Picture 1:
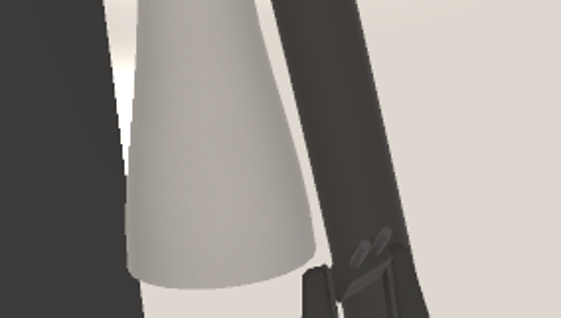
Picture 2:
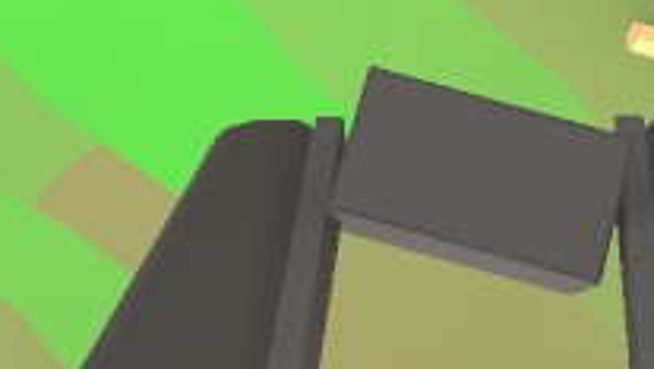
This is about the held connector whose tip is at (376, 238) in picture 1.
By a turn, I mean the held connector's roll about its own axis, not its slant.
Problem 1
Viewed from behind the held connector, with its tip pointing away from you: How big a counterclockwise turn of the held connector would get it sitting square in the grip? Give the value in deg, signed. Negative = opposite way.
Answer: 15
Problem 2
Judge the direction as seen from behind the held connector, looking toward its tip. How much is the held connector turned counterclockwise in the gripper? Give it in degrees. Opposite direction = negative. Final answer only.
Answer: -15
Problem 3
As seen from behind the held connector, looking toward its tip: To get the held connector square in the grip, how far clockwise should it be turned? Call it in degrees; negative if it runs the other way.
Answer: -15
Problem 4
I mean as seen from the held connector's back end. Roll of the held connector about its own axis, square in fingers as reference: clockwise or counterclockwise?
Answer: clockwise
